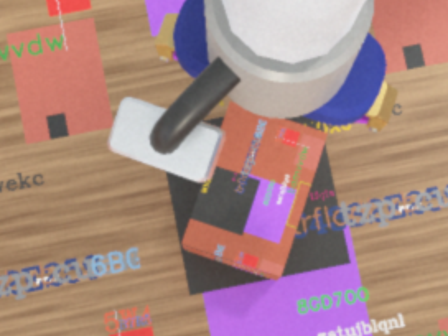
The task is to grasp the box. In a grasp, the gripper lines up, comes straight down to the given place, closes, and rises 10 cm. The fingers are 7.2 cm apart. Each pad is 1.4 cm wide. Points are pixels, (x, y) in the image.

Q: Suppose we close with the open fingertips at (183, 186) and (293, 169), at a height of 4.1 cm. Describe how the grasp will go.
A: A finger hits the box on the way in.
